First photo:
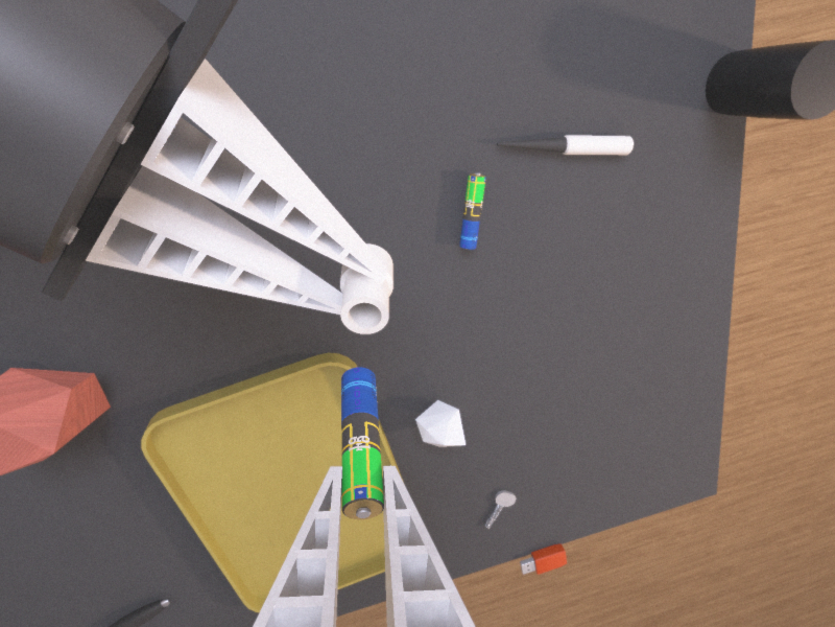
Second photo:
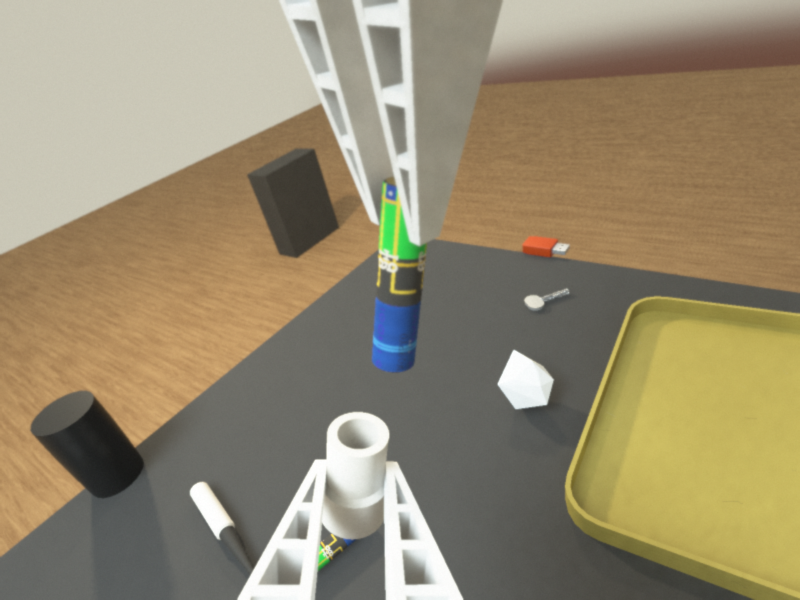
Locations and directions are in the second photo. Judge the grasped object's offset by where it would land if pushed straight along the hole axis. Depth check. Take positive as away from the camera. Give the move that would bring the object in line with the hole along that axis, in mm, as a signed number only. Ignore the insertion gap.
-4.5
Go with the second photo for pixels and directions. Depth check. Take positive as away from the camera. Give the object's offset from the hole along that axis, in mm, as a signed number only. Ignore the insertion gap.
+4.5
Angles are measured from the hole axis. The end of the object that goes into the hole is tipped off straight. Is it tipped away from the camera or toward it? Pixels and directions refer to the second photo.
toward
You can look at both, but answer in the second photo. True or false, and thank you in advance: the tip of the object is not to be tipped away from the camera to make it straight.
False
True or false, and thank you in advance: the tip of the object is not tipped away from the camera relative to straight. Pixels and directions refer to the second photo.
True
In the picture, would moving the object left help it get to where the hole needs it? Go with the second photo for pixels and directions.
Yes
